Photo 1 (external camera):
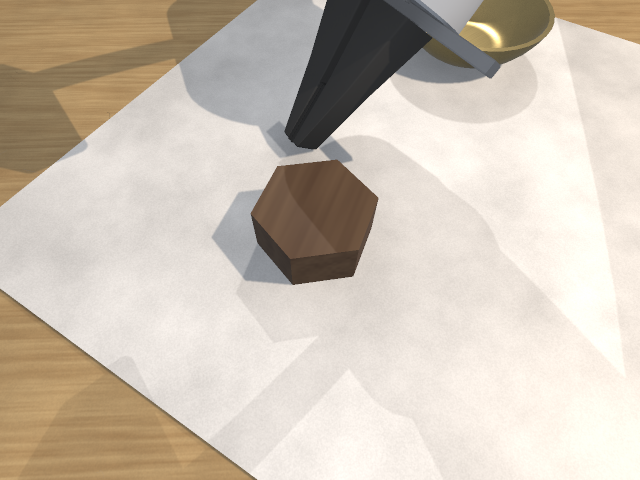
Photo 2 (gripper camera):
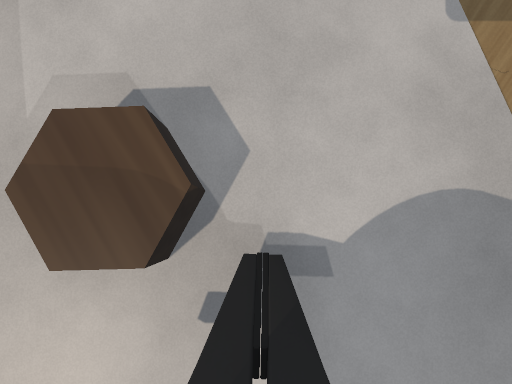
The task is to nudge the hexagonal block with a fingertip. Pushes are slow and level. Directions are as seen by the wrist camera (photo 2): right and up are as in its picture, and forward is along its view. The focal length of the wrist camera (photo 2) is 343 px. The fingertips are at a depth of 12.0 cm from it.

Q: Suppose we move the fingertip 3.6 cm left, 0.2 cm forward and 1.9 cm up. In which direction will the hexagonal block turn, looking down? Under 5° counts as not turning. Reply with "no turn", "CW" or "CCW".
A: no turn
